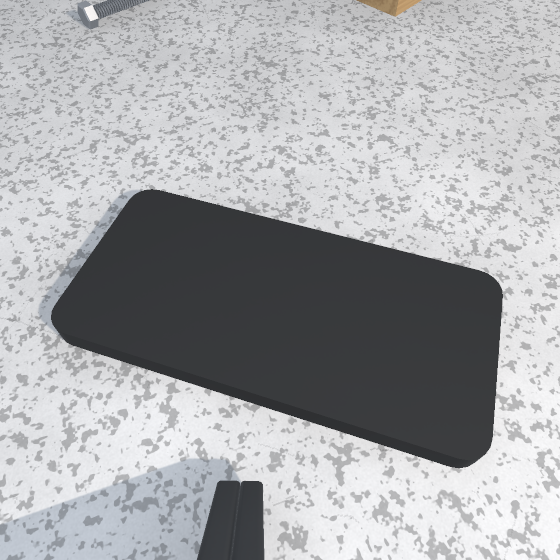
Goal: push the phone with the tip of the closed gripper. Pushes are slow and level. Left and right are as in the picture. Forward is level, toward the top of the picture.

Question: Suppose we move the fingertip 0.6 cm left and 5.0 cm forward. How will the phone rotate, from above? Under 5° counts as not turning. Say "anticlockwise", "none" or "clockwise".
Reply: clockwise

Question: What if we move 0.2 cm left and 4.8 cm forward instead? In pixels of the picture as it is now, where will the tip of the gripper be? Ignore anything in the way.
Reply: [241, 342]

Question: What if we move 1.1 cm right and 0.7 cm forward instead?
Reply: [281, 468]

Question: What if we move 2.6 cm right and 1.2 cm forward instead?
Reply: [331, 453]

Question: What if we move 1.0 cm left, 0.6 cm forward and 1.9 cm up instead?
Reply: [196, 452]
